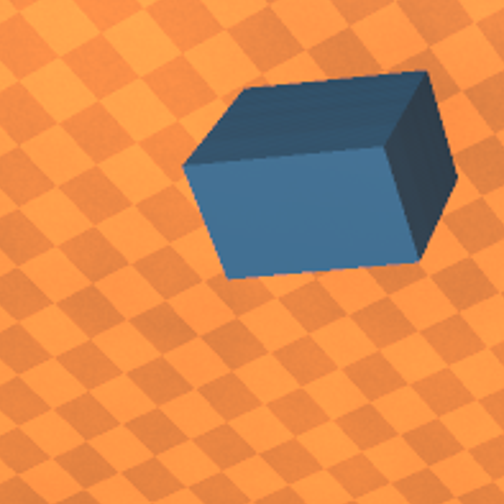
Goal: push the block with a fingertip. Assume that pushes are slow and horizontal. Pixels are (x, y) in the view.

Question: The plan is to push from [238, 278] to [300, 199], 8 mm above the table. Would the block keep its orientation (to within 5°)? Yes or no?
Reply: No
